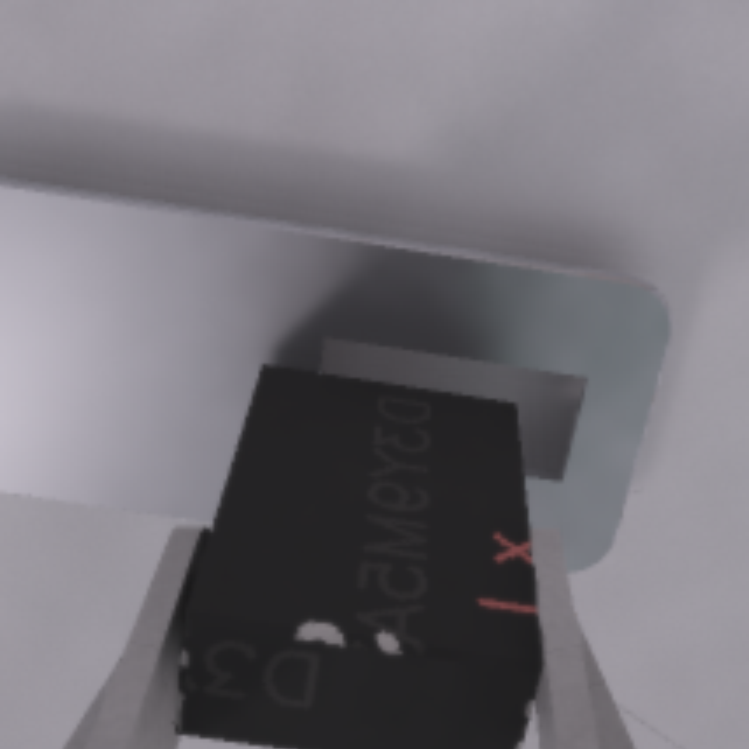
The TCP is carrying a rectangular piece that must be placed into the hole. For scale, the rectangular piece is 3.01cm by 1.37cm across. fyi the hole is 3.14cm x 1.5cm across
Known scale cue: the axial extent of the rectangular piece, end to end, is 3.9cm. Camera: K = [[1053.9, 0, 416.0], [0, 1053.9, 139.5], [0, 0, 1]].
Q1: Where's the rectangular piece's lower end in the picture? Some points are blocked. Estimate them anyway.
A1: (381, 429)
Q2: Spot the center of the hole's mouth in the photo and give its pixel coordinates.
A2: (446, 411)
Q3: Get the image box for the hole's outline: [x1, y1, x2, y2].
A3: [308, 337, 588, 482]
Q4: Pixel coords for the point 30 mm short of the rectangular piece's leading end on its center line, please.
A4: (362, 621)
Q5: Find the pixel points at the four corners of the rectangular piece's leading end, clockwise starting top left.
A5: (268, 366), (509, 403), (490, 489), (256, 454)
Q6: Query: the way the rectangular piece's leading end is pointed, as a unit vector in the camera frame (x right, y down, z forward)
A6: [0.03, -0.34, 0.94]
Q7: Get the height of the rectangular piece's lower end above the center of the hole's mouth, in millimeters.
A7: 1.0 mm
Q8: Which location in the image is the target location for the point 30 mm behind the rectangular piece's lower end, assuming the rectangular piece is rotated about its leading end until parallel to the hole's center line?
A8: (363, 622)
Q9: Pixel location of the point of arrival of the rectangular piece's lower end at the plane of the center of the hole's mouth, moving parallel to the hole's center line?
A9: (382, 424)
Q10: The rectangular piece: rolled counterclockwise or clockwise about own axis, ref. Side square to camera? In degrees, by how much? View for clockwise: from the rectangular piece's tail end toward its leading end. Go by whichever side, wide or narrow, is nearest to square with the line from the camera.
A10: clockwise, 4°
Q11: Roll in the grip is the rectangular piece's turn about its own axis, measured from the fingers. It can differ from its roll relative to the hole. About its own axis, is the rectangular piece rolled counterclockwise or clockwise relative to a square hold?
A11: clockwise
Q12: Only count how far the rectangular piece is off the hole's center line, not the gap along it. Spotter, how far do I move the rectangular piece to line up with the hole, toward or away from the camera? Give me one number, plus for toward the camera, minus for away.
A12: +2.2 mm
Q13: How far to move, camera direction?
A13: 2.2 mm toward the camera.
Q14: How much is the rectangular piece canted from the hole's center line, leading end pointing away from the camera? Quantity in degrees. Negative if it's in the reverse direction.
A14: 0
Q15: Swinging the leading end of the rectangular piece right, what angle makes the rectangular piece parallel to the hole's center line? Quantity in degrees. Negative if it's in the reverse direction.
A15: 0
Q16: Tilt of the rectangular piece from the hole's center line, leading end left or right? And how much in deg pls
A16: 0°
